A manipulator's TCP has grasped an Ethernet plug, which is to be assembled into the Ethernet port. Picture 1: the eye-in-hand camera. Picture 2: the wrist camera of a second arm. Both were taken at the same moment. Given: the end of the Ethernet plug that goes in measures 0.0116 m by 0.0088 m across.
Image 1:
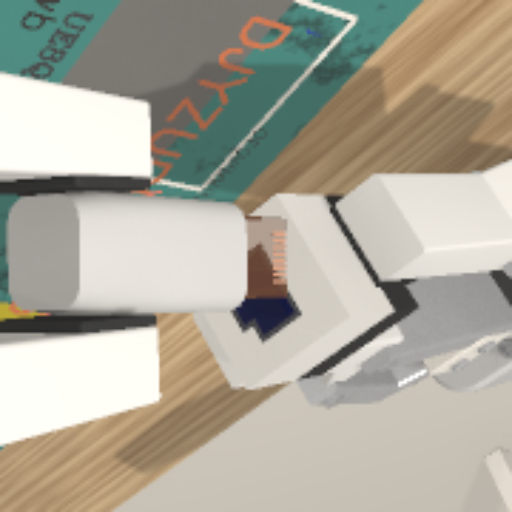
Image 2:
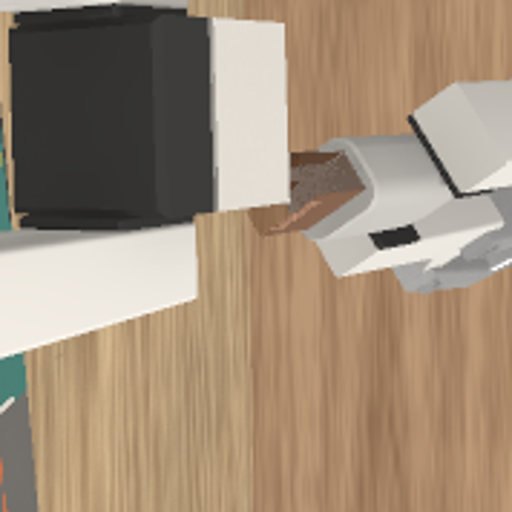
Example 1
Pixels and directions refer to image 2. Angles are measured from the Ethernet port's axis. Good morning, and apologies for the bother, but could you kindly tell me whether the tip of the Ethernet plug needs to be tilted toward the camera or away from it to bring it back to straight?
Away

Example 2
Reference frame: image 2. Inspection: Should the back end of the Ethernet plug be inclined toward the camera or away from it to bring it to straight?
The back end should be inclined 2° toward the camera.

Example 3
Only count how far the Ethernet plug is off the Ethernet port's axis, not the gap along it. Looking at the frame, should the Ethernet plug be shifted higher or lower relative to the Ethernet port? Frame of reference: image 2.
Higher

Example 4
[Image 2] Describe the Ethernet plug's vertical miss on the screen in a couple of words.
Too far down
